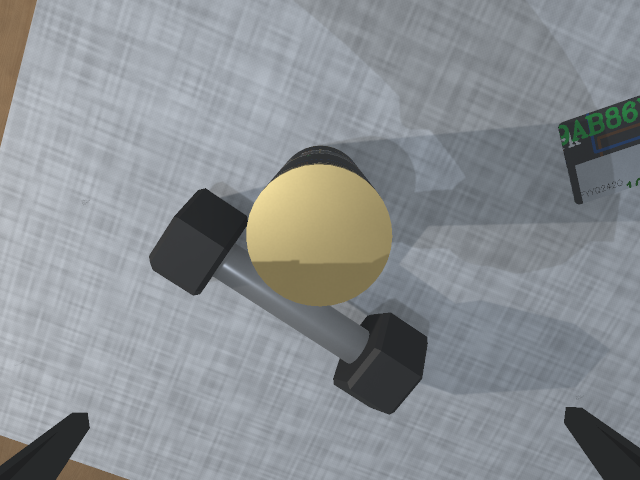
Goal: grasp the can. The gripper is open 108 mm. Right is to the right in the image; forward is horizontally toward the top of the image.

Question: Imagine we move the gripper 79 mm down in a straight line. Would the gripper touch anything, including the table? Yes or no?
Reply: No
